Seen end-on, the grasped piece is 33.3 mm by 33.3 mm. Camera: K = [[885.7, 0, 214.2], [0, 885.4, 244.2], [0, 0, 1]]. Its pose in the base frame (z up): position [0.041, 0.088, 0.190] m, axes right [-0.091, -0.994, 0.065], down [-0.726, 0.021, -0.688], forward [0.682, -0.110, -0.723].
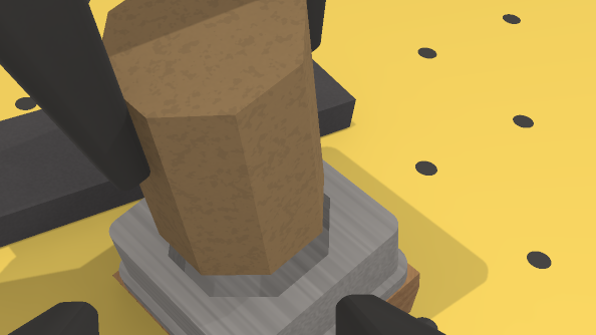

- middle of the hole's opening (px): (249, 226)
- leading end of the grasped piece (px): (241, 204)
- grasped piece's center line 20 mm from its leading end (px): (227, 144)
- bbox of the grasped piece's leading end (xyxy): [160, 140, 323, 275]
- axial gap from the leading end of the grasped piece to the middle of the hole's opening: 8.7 mm
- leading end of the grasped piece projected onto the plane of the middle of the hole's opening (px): (247, 227)

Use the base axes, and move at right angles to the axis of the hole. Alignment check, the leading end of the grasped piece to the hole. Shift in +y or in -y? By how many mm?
0.3 mm -y

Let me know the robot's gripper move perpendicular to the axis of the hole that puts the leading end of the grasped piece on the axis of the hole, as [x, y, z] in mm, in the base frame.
[0.2, -0.3, 0.1]

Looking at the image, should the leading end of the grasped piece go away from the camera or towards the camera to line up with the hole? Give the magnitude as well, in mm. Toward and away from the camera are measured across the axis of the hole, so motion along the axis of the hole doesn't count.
0.2 mm away

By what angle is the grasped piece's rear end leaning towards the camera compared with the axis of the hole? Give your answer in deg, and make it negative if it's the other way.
0
